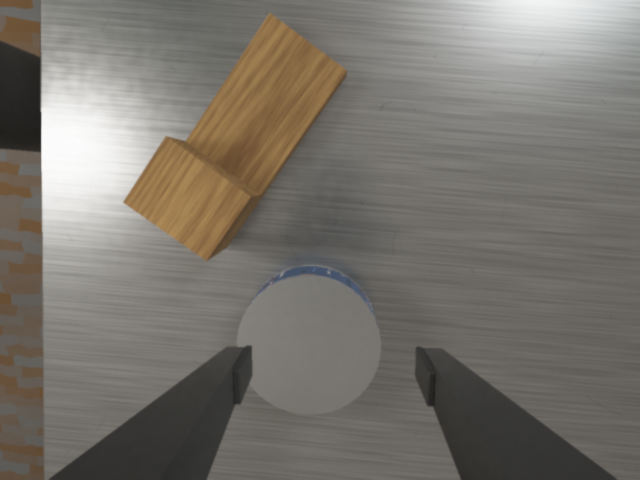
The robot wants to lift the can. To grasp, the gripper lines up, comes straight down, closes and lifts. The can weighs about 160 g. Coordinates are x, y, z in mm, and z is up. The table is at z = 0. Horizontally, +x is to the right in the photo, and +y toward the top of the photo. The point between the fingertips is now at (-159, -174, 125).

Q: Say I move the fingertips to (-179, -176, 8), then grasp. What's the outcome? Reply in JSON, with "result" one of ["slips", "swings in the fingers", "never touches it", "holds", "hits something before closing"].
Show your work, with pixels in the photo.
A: Open fingertips: (253, 289) and (349, 289)
Their height above the table: 8 mm
Way in: a finger hits the can at (354, 310).
Answer: {"result": "hits something before closing"}

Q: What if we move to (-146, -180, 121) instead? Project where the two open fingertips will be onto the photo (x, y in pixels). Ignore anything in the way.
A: (287, 372) and (446, 373)

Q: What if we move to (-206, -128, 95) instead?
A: (154, 231) and (294, 230)

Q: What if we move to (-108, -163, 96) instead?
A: (378, 311) and (520, 312)
